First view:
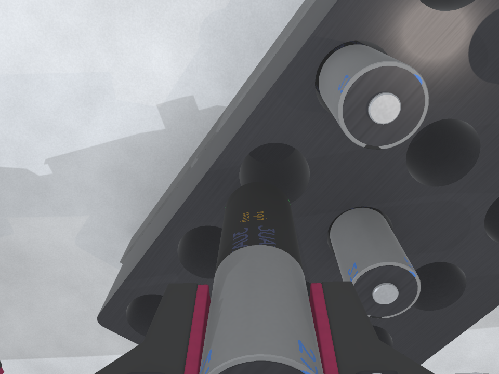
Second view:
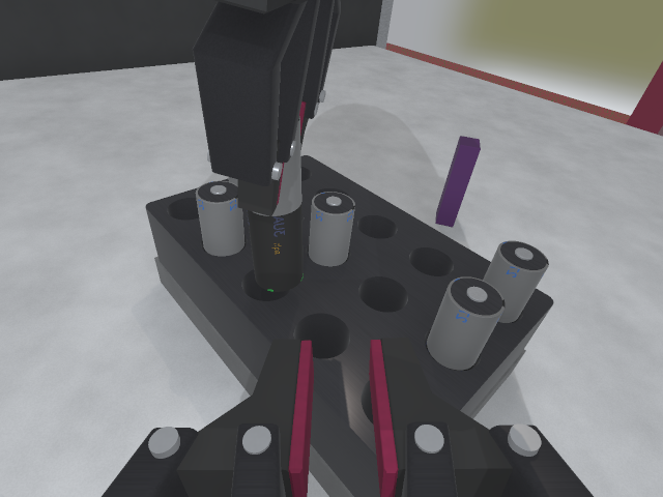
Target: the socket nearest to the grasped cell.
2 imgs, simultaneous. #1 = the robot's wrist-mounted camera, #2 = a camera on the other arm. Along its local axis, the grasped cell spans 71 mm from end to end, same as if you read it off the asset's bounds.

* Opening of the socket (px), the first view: (274, 176)
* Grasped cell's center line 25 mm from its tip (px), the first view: (258, 254)
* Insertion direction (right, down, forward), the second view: [-0.09, 0.78, 0.62]
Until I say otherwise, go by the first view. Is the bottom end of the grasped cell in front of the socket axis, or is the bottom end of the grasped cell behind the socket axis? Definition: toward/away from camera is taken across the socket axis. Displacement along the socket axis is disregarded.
Behind
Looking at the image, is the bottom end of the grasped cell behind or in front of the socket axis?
Behind
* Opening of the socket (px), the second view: (267, 282)
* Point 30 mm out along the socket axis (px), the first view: (279, 221)
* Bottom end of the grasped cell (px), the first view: (258, 212)
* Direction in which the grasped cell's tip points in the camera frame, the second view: [-0.03, 0.79, 0.62]
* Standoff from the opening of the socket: 11.6 mm
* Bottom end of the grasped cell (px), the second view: (279, 275)
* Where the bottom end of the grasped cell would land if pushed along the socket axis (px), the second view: (279, 294)
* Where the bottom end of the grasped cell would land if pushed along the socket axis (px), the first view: (257, 195)
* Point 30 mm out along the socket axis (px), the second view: (266, 231)
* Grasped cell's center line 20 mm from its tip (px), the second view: (276, 239)
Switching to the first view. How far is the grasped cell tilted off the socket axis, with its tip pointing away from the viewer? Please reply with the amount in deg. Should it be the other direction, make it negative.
3
